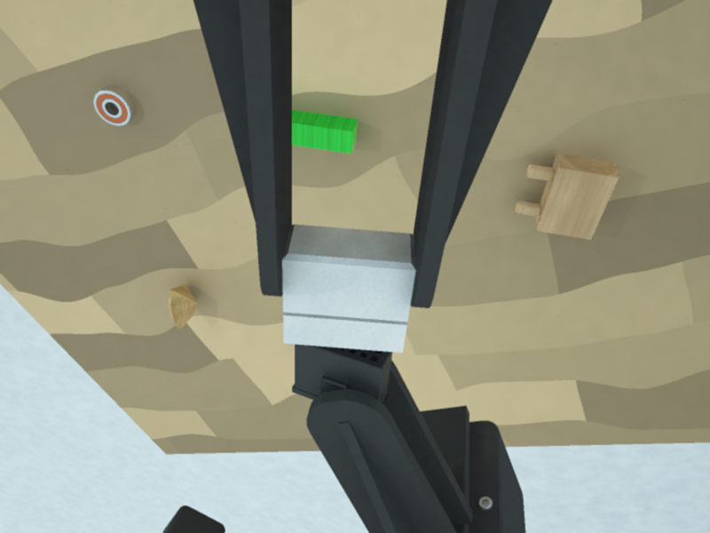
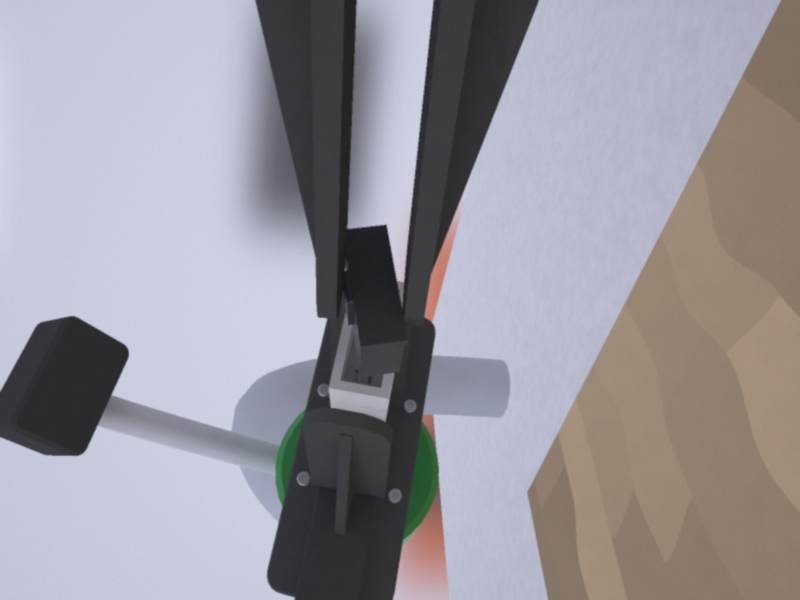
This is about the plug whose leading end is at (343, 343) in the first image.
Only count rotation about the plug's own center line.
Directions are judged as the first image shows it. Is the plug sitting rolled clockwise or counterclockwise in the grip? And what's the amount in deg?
Clockwise, 13°
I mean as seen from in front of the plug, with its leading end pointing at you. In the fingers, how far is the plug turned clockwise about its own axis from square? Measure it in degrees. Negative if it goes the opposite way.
13
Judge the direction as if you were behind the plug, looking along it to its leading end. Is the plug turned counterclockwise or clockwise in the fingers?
Counterclockwise
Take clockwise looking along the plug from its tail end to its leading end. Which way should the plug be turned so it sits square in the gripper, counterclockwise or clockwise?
Clockwise
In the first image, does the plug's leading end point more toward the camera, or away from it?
Toward
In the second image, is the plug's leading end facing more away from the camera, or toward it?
Away
